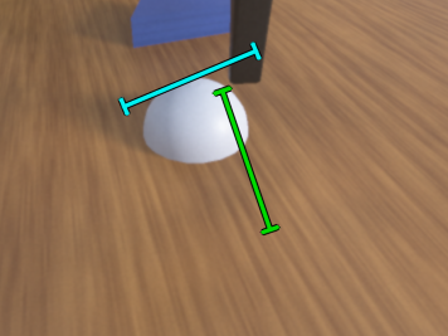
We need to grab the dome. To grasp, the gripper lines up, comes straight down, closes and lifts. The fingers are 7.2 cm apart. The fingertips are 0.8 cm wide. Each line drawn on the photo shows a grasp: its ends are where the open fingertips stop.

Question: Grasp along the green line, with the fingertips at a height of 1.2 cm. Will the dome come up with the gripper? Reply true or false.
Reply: false
